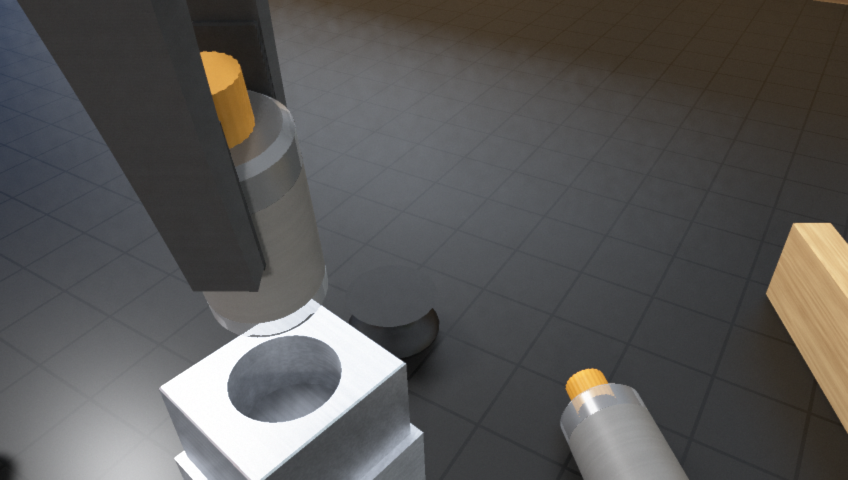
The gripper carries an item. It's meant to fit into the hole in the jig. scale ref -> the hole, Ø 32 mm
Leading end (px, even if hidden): (270, 292)
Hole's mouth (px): (284, 375)
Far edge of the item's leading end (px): (261, 257)
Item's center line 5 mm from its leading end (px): (266, 280)
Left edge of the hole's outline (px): (227, 391)
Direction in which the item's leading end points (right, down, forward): [0.02, 0.67, 0.75]
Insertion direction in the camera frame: [0.03, 0.80, 0.60]
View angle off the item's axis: 40 deg
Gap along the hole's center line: 31 mm
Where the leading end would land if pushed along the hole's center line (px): (289, 376)
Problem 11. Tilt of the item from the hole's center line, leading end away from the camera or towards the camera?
Away
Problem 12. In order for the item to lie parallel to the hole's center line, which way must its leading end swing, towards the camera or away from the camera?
Towards
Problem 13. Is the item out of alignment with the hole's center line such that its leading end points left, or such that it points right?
Right
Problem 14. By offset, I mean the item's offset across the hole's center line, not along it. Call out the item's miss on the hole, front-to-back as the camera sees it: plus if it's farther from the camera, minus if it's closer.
-1 mm
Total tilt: 11 deg
